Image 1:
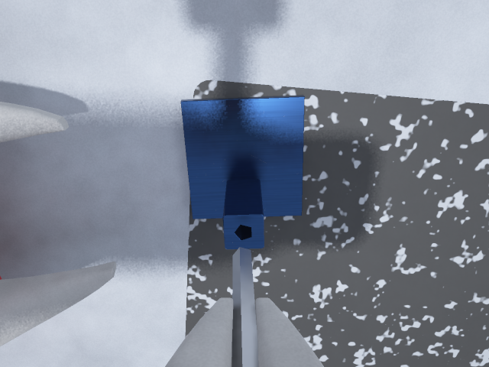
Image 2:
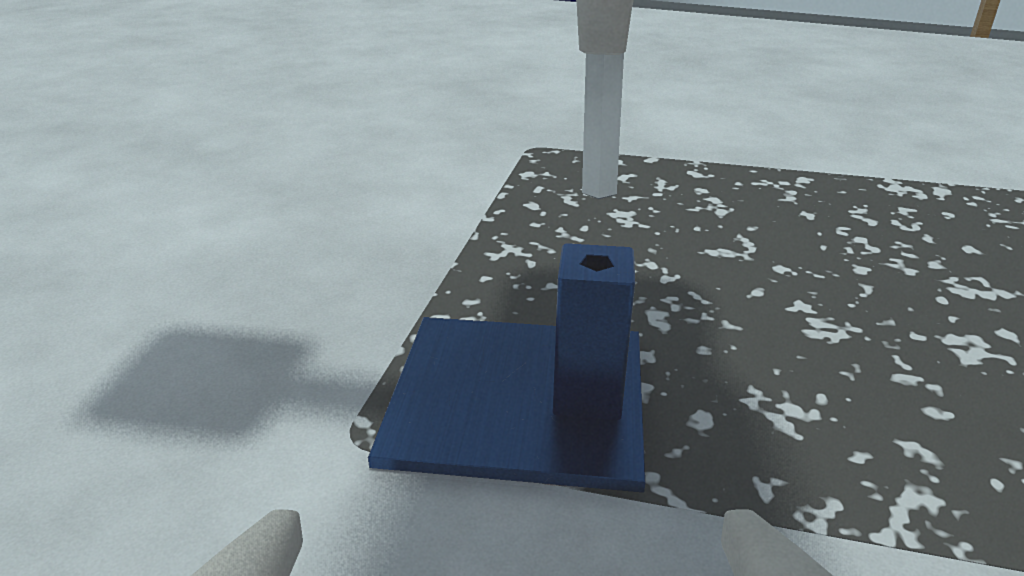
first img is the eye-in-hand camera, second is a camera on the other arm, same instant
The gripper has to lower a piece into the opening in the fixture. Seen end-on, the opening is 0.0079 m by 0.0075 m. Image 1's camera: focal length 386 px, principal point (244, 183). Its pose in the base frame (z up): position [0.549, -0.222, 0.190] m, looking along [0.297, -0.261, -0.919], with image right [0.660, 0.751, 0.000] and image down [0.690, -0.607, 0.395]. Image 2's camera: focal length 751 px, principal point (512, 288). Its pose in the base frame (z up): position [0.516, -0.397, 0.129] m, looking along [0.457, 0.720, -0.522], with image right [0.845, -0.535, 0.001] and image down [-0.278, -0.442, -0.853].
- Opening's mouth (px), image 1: (243, 232)
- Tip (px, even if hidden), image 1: (242, 254)
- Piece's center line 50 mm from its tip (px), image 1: (246, 353)
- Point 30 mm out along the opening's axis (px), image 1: (243, 274)
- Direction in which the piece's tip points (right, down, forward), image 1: [-0.02, -0.37, 0.93]
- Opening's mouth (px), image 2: (597, 262)
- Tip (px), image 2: (599, 193)
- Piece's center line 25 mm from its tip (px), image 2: (604, 78)
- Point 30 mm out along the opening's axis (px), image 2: (605, 138)
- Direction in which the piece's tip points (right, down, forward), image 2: [0.02, 0.87, 0.50]
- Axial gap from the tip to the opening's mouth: 0.018 m
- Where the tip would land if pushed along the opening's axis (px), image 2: (594, 263)
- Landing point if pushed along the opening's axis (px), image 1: (242, 231)
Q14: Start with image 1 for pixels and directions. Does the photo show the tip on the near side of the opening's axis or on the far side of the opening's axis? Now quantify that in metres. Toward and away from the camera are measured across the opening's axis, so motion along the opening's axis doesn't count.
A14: Near side, 0.001 m
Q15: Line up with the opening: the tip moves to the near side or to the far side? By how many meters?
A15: Far side, 0.001 m
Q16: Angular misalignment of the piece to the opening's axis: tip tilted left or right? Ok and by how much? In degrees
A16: Left, 1°
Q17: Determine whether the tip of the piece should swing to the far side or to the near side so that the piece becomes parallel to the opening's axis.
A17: Near side
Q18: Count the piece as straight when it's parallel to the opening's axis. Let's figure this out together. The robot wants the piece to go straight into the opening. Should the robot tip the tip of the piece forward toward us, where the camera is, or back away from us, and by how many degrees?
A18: Forward toward us, 2 degrees.
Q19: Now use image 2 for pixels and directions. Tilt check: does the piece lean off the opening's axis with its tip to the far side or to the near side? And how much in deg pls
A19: Near side, 1°
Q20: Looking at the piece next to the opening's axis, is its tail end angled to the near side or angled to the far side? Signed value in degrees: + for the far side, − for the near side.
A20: 1
